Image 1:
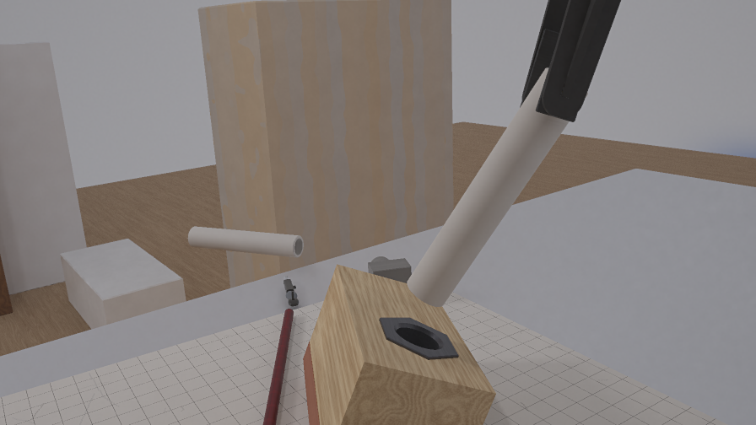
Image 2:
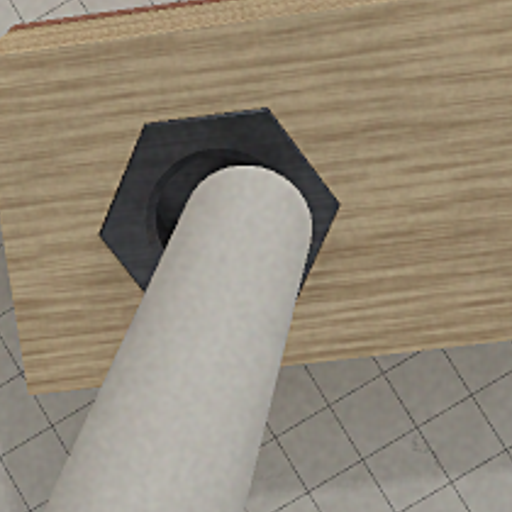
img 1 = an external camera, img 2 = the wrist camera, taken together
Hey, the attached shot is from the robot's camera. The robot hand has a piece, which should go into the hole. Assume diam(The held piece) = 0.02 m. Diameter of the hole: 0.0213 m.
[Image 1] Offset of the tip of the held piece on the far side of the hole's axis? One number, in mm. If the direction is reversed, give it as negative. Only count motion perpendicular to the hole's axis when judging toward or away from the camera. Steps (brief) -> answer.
Image 1: leading end at [425, 292], hole at [418, 335]
Image 2: leading end at [247, 226], hole at [218, 220]
Let g be the gap along the axis, d the offset away from image 1's camera, and s the offset to the right in image 1
s ≈ -4.3 mm
In image 1 it looks 19.5 mm out along the axis: 0.93 g + 0.36 d = 19.5
In image 2 it looks 4.3 mm across the axis (right is positive): 0.95 d - 0.32 s = 4.3
Solving: g = 19.8 mm, d = 3.1 mm
Answer: +3.1
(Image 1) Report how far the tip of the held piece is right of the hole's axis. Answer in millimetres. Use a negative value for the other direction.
-4.3
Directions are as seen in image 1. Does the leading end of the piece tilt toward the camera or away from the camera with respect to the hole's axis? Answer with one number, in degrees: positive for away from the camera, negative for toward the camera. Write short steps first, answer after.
If it were straight, the piece would be seen about 73° from end-on
It's seen about 66° from end-on
Its tail end leans 73 - 66 = 7° toward the camera, so its leading end points away from the camera
Answer: +7
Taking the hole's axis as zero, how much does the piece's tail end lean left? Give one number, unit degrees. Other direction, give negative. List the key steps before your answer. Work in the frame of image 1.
Leading end at [425, 292]
50 mm back along its center line: [483, 205]
If it were straight, that would be at [464, 193]
The difference has a component of 22.7 px right
At about 2.27 px/mm, that's 22.7 / 2.27 = 10.0 mm
Its tail end leans asin(10.0 / 50) = 12° that way, so its leading end points left
Answer: -12
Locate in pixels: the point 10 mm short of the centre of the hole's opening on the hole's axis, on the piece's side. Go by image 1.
[426, 316]
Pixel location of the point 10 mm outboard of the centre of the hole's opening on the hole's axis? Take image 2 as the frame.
[219, 234]
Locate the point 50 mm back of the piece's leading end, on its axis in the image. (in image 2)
[194, 376]
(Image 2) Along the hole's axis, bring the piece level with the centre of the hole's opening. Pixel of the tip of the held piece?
[242, 200]
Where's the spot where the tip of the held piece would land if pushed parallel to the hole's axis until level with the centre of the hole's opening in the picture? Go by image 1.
[411, 330]
